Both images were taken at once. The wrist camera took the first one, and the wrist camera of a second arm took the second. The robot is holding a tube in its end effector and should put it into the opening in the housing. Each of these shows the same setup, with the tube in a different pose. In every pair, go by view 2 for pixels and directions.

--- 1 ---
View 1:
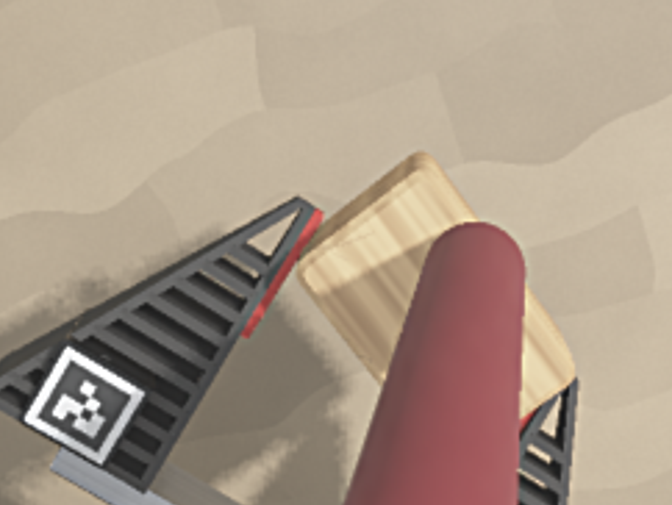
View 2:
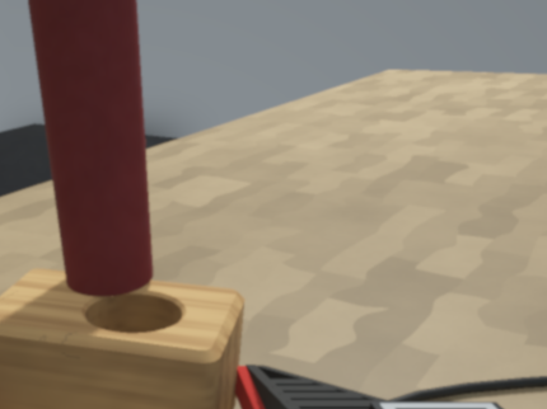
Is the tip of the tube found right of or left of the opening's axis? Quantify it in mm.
4.4 mm left

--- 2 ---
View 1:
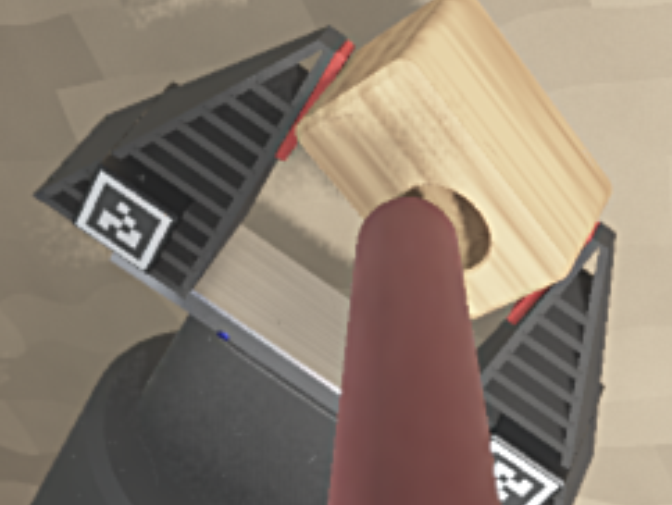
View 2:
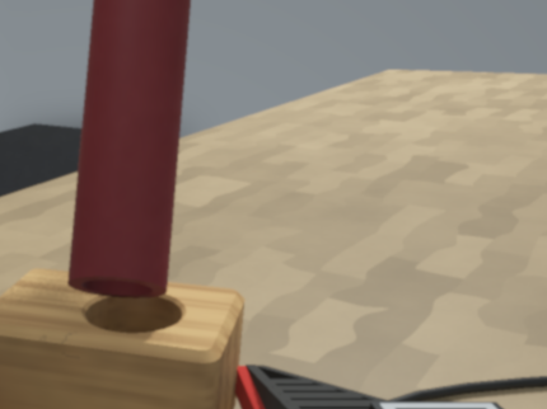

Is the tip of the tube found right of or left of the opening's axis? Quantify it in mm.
2.8 mm left

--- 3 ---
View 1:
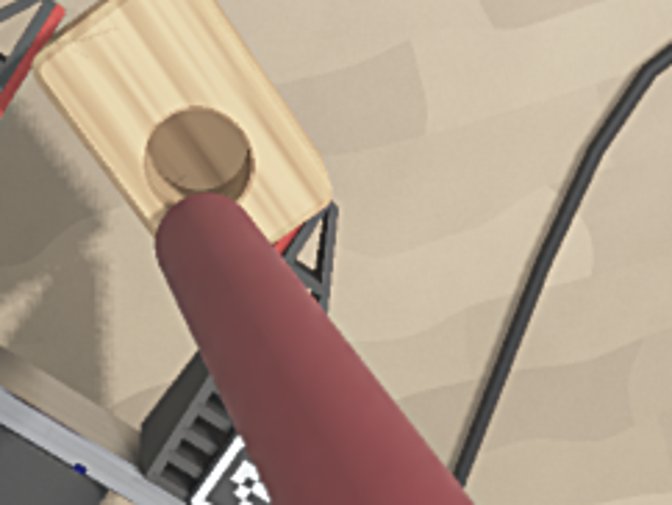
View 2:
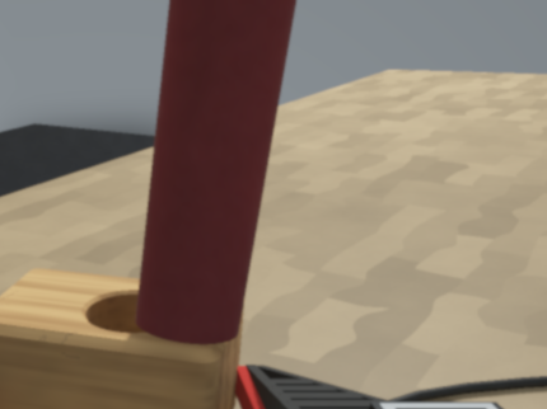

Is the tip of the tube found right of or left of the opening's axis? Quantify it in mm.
9.0 mm right

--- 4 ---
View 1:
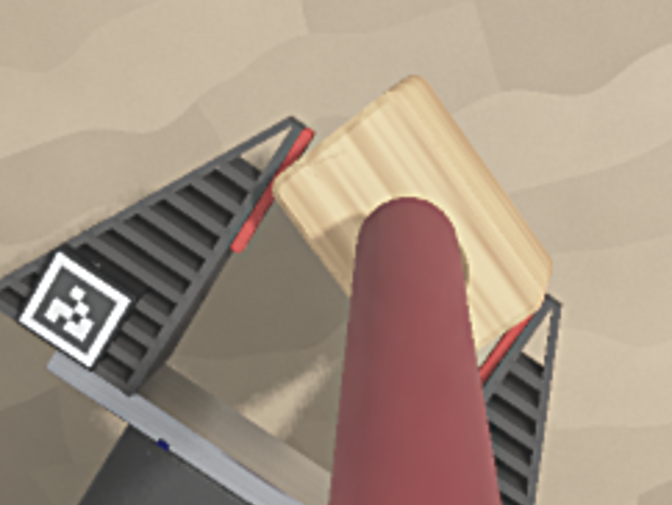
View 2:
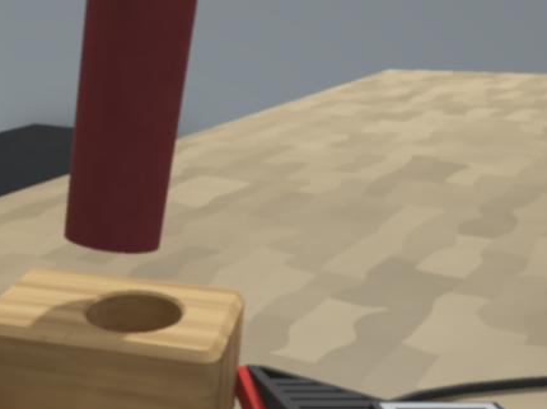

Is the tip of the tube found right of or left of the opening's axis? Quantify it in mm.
3.7 mm left
